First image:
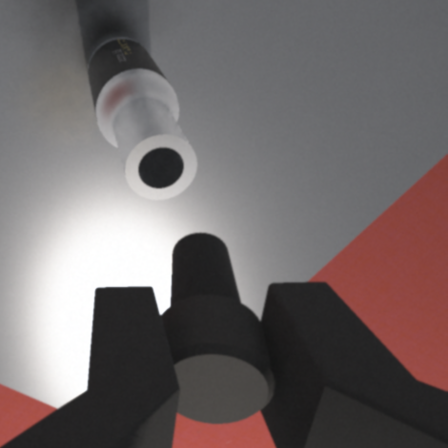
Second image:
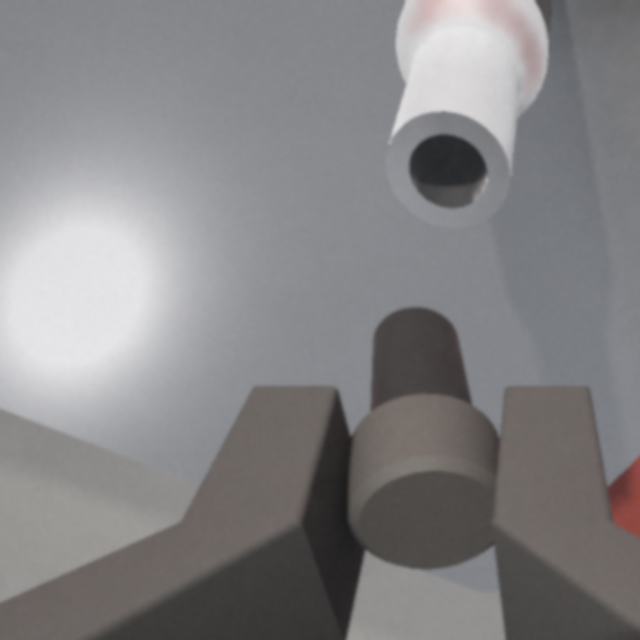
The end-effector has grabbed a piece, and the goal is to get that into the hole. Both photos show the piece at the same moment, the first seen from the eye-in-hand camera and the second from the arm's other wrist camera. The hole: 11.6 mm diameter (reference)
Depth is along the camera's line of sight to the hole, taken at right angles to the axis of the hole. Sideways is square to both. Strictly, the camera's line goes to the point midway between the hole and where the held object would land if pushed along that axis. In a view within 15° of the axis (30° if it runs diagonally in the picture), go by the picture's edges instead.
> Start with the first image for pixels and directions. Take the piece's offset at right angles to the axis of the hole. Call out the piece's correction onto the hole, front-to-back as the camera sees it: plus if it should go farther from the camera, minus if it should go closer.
+0.8 mm
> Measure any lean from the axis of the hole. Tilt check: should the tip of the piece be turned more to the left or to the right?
left
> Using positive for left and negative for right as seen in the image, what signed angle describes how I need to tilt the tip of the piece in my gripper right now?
10°
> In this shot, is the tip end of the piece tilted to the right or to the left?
It's tilted to the right.
